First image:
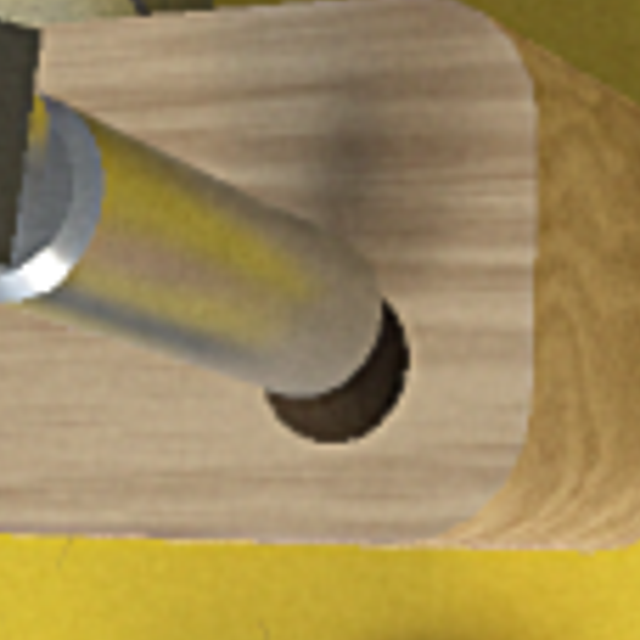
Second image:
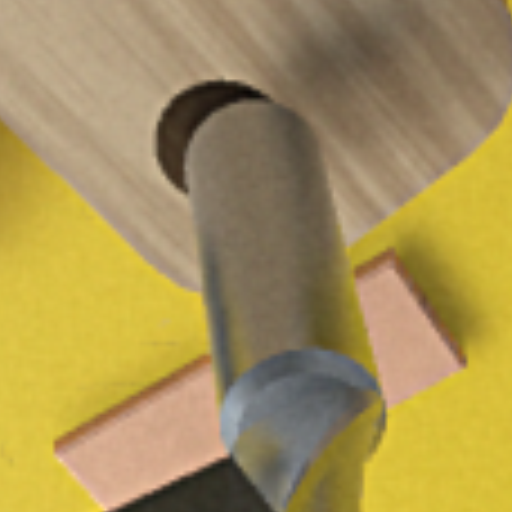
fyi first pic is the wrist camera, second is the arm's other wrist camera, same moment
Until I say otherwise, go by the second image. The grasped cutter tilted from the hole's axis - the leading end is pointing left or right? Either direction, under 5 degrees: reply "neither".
neither
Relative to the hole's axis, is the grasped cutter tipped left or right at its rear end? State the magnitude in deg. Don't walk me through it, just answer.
right, 4 degrees
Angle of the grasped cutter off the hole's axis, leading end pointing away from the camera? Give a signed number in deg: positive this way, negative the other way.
1
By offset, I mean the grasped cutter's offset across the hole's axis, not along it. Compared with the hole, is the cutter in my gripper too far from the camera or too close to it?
It's too close to the camera.
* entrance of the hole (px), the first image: (333, 361)
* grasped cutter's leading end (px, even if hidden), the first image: (310, 315)
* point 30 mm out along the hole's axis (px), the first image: (131, 321)
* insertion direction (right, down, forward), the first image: [0.44, 0.08, 0.90]
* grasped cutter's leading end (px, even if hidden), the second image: (252, 159)
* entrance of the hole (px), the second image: (222, 143)
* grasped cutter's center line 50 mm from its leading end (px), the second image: (316, 486)
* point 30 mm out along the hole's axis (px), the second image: (226, 317)
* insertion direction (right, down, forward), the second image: [-0.06, -0.66, 0.75]
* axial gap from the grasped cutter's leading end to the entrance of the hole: 5.7 mm
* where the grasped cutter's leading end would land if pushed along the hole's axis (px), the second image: (251, 130)
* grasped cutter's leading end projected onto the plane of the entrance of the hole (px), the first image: (343, 323)
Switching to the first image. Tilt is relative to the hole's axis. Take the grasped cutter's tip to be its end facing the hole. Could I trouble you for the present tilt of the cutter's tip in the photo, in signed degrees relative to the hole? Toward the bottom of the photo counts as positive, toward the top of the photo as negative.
+4°
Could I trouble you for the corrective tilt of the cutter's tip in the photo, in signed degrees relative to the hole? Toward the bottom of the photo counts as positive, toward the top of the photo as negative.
-4°
